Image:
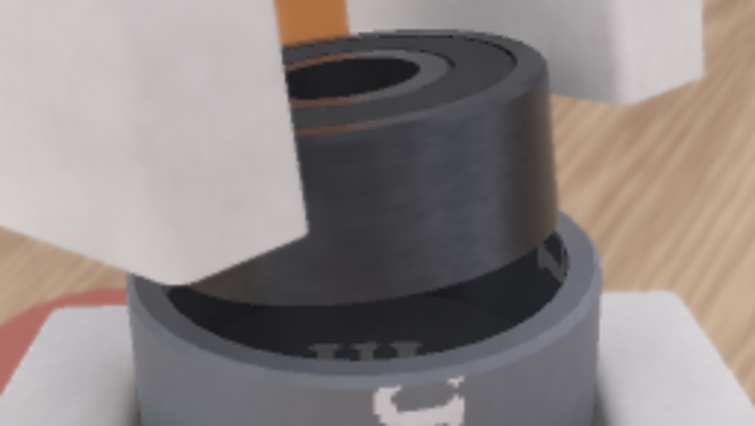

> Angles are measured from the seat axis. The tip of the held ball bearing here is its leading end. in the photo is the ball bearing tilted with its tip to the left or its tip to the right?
right
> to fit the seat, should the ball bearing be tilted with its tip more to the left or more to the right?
left
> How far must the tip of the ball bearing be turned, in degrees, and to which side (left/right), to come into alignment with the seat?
6 degrees, left
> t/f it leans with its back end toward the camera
false
